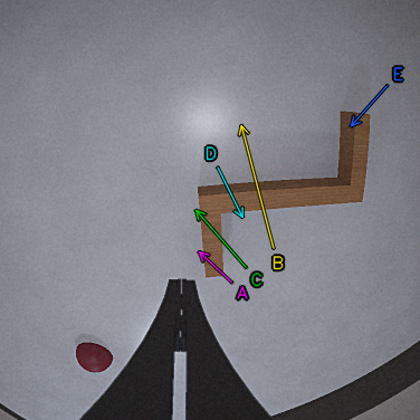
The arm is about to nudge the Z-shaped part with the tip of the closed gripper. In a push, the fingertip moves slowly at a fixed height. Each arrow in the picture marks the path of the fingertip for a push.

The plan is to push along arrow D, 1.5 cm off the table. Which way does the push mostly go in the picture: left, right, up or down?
down

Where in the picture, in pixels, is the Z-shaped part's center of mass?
(285, 193)

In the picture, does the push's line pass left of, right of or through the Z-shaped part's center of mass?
Left of it

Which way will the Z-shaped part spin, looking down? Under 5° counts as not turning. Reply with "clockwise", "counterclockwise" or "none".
counterclockwise
